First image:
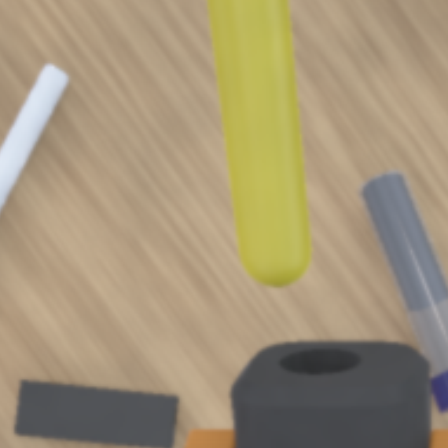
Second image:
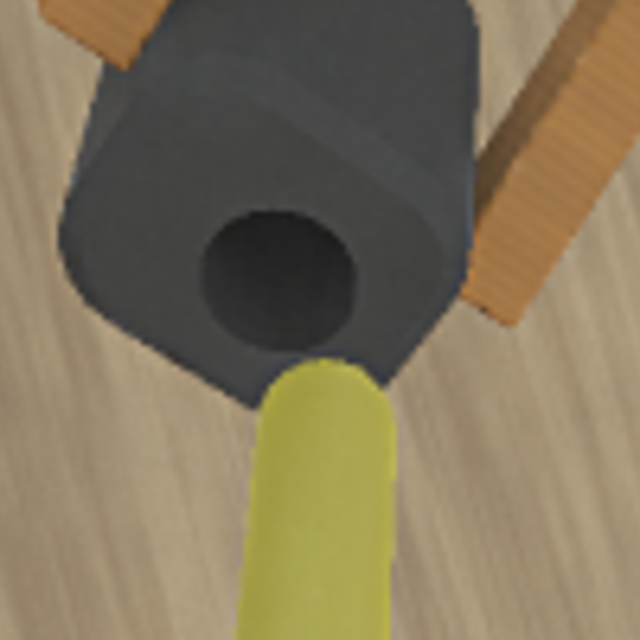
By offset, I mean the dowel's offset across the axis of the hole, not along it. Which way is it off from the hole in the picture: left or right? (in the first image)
Left

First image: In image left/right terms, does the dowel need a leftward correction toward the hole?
No

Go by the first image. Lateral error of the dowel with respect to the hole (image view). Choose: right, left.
Left
